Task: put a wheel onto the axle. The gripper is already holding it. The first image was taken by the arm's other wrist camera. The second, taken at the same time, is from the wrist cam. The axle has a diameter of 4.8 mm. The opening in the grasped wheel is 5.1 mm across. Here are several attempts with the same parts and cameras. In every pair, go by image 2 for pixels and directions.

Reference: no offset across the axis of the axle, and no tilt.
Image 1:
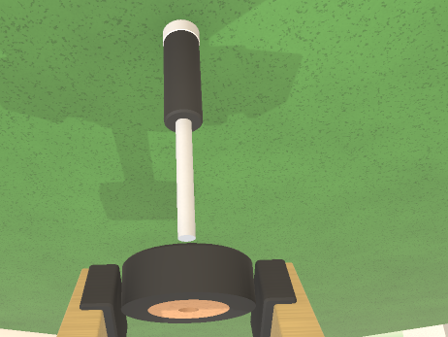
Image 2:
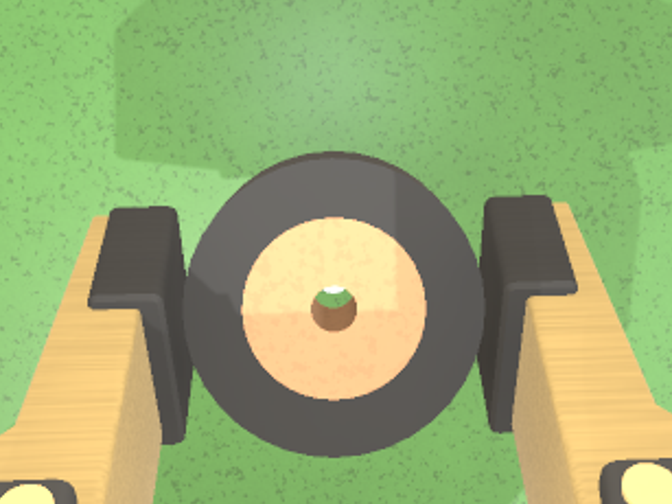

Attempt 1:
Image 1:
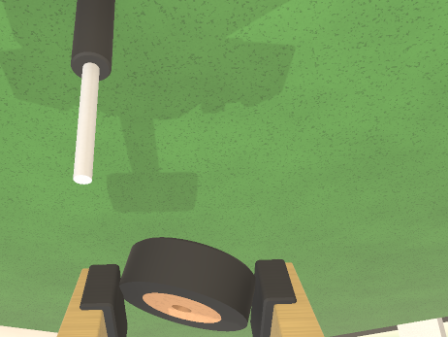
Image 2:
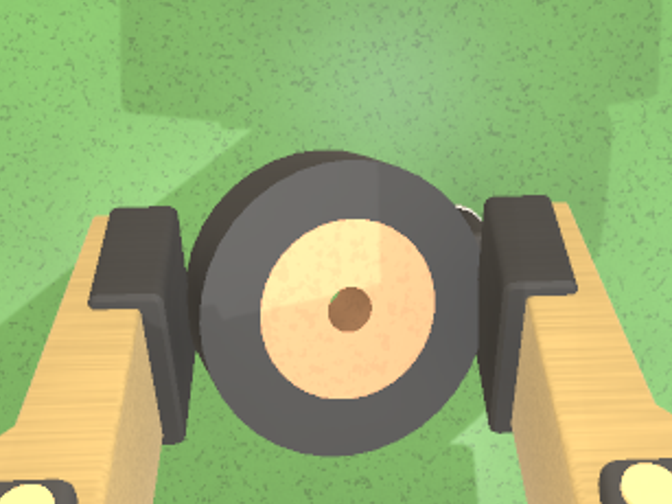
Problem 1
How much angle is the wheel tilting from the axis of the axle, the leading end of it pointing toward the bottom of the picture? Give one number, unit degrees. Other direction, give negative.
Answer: -1

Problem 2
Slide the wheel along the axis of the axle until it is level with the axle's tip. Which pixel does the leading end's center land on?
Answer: [321, 253]

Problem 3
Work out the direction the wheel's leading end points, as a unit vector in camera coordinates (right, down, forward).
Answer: [-0.30, -0.08, 0.95]

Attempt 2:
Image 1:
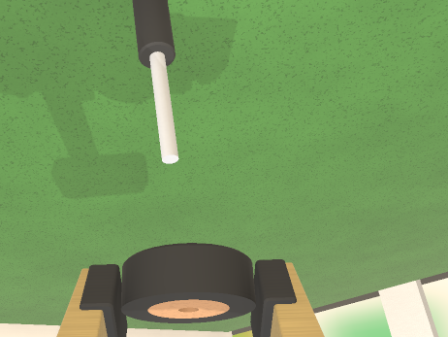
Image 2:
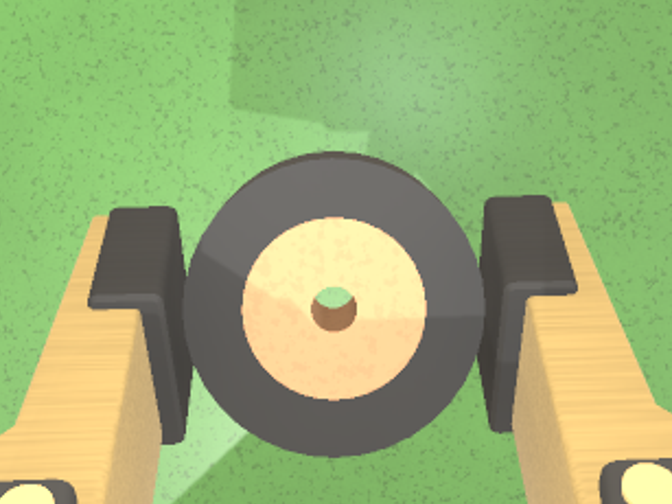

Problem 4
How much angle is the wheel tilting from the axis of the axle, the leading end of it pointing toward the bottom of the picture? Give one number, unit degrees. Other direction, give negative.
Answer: -1

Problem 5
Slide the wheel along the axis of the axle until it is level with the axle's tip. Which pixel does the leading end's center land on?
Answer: [352, 247]

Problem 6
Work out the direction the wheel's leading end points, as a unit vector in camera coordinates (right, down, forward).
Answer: [-0.02, -0.05, 1.00]

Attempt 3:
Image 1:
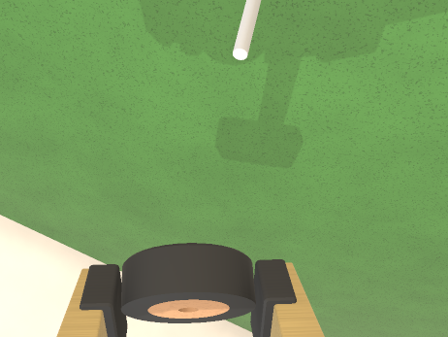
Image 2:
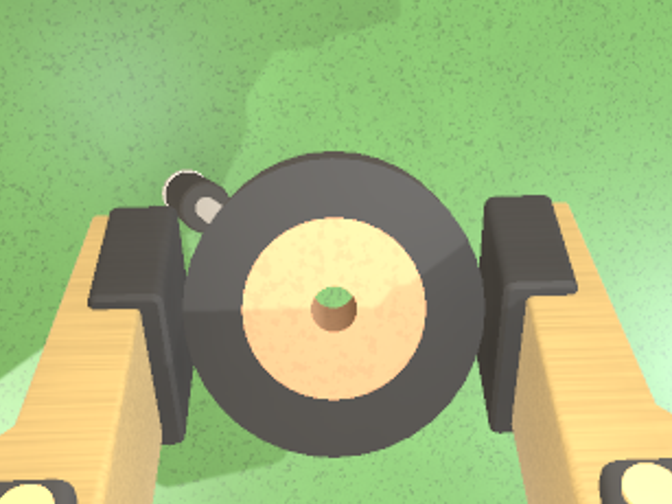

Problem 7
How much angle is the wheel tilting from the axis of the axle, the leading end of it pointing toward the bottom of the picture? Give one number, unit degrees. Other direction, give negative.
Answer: -1

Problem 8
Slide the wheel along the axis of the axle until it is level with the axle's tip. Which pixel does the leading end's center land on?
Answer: [233, 218]

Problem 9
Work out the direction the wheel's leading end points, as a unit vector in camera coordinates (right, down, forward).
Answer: [-0.02, -0.05, 1.00]
